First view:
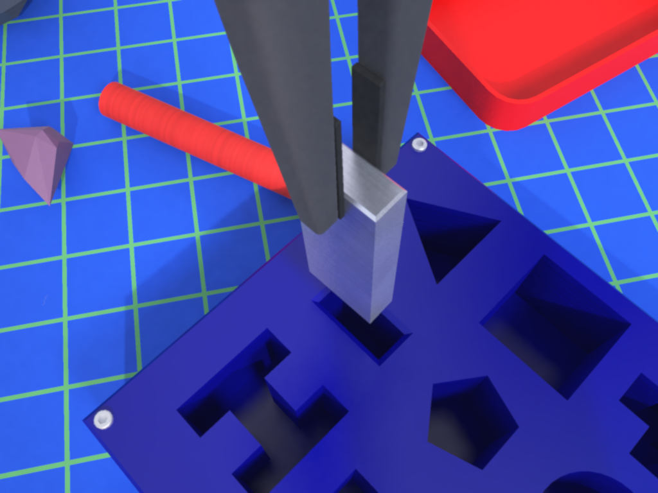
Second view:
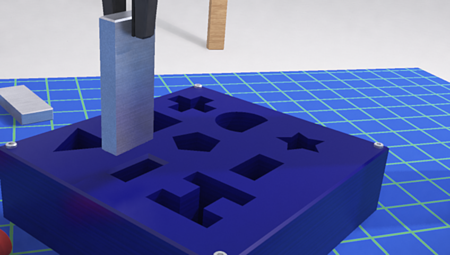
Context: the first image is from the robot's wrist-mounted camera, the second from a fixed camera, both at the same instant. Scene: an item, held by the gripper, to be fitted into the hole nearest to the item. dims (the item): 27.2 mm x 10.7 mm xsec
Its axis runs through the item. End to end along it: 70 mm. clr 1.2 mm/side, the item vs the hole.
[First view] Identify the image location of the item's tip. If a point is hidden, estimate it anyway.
(350, 286)
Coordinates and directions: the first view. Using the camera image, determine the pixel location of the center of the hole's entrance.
(361, 316)
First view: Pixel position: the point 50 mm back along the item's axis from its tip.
(347, 213)
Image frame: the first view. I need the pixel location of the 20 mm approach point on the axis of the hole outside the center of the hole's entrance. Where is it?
(364, 295)
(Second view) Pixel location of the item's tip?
(128, 144)
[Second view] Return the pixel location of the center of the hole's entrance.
(137, 166)
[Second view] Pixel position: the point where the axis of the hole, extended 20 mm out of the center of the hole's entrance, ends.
(138, 133)
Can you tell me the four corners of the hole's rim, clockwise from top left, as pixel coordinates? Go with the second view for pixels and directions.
(108, 171), (148, 155), (164, 162), (125, 179)
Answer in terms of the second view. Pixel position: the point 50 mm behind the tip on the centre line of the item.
(128, 55)
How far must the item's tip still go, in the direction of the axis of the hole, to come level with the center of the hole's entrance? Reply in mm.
15 mm
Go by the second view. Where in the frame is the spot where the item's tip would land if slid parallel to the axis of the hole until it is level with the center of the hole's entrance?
(128, 170)
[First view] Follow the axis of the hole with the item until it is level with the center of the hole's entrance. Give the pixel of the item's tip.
(348, 302)
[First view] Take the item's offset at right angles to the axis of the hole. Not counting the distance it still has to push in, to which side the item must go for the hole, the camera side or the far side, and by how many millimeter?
To the camera side, 4 mm.
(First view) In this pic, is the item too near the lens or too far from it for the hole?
Too far
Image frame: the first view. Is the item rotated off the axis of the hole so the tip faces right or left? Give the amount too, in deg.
right, 2.8°
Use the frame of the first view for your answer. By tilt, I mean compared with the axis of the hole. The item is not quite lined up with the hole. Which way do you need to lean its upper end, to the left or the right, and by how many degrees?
To the right, 2.8°
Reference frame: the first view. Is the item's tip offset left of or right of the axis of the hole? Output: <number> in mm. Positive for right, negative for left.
-5
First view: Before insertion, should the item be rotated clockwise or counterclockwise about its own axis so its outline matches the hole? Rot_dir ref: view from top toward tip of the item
clockwise
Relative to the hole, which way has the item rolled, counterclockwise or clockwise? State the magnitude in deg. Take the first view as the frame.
counterclockwise, 2.0°
